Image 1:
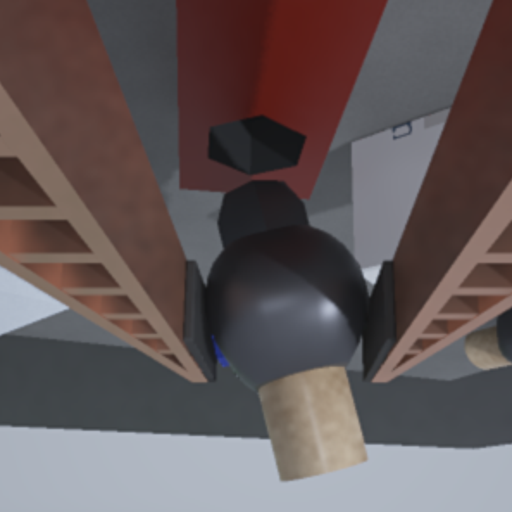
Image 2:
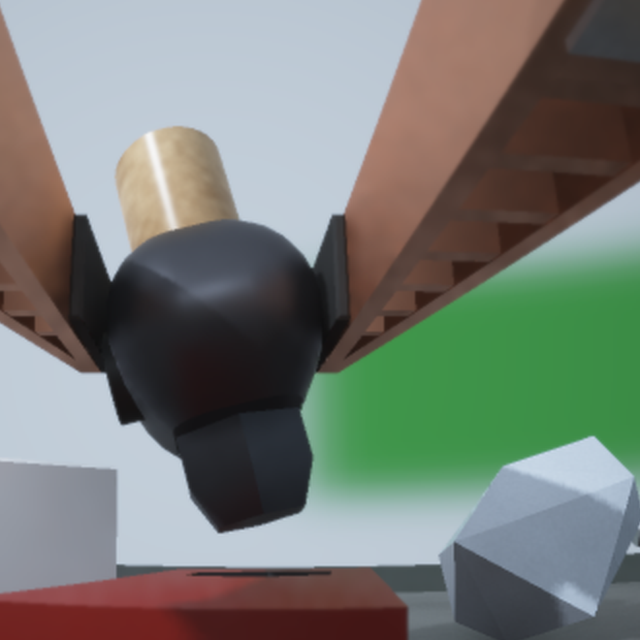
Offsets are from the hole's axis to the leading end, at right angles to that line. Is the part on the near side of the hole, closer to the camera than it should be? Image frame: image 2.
No
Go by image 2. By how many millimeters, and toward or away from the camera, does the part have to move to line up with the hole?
5.4 mm toward the camera.
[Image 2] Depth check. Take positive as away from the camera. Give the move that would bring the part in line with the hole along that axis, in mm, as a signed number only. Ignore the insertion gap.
-5.4
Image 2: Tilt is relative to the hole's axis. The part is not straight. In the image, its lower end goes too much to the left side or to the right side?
right
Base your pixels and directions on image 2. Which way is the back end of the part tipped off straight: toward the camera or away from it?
The back end is tipped away from the camera.
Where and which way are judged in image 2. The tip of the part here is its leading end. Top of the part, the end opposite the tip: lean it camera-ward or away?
Camera-ward
